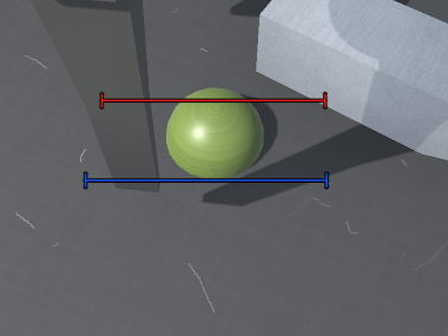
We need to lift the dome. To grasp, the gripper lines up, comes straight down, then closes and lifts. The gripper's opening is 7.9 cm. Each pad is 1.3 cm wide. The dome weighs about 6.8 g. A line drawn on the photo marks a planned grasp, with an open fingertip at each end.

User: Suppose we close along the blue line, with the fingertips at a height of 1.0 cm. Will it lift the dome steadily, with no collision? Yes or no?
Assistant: No
